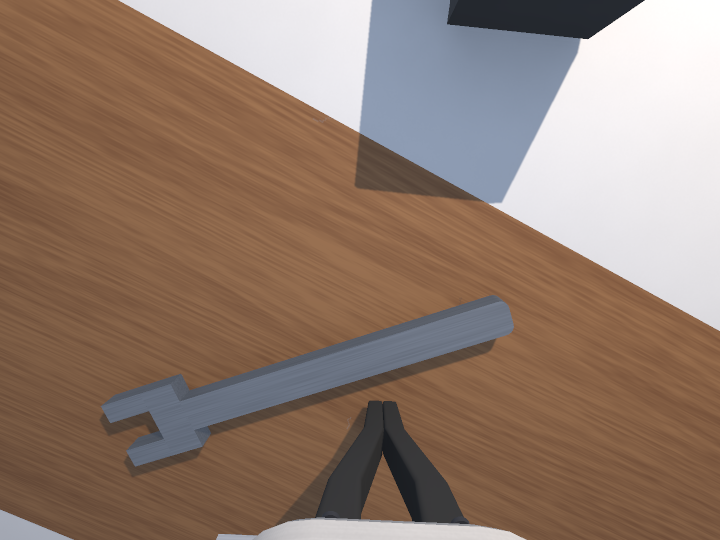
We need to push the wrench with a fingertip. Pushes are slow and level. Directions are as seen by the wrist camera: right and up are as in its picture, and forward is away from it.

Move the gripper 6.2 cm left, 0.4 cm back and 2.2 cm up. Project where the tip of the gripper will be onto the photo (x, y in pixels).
(250, 371)

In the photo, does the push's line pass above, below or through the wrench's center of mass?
Through it

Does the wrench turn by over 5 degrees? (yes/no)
no
